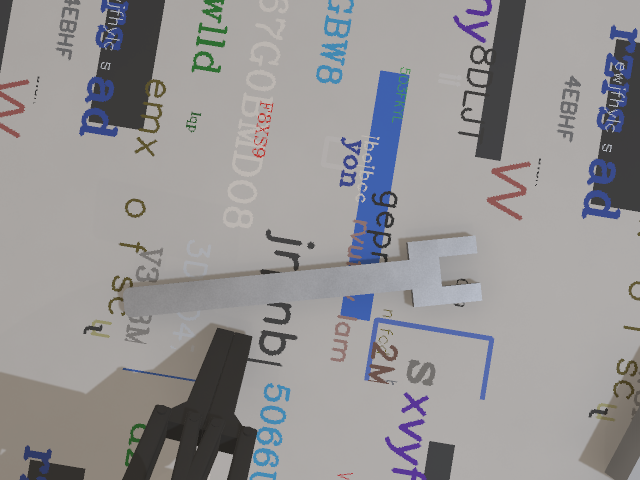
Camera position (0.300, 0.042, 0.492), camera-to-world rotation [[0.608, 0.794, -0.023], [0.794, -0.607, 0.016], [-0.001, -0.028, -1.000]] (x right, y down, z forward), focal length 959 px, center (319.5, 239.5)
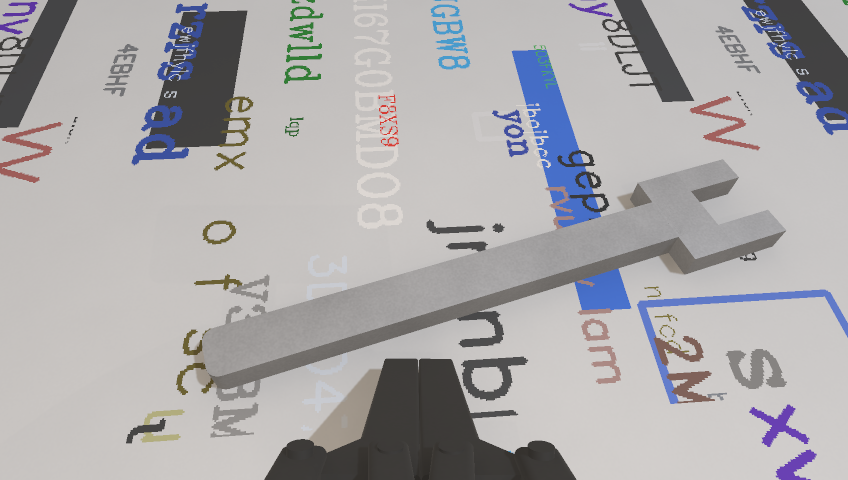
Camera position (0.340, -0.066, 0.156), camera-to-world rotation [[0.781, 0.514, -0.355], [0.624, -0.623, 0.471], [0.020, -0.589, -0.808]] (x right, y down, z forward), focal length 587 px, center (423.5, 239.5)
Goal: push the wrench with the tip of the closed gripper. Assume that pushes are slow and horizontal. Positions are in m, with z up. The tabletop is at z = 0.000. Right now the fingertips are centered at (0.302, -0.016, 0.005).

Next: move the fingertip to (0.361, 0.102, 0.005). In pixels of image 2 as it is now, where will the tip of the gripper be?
(779, 225)

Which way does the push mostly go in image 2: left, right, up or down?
right

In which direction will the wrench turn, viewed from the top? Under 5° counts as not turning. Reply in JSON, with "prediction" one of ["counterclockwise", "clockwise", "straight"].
{"prediction": "counterclockwise"}
